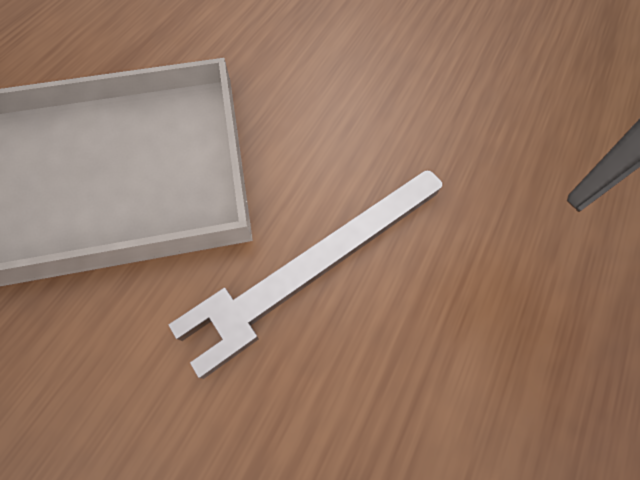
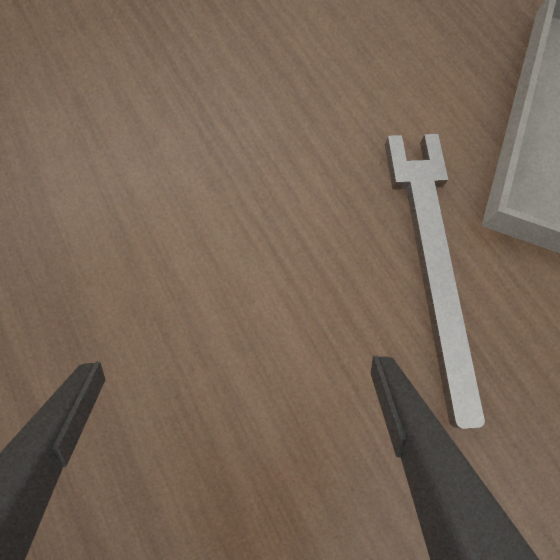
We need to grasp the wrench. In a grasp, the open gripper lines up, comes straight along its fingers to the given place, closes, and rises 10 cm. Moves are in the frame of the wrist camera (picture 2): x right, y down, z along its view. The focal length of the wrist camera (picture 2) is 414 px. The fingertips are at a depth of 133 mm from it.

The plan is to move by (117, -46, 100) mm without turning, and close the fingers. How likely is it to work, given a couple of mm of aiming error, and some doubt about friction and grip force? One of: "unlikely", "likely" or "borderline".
borderline

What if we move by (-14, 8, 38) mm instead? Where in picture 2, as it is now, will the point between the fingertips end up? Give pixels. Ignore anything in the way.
(213, 368)

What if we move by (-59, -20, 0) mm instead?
(54, 304)

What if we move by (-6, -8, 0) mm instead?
(219, 342)

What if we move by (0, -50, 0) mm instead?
(238, 213)

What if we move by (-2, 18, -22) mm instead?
(221, 451)

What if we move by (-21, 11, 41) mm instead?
(199, 372)

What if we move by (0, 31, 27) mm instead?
(245, 431)

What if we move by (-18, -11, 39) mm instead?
(205, 319)
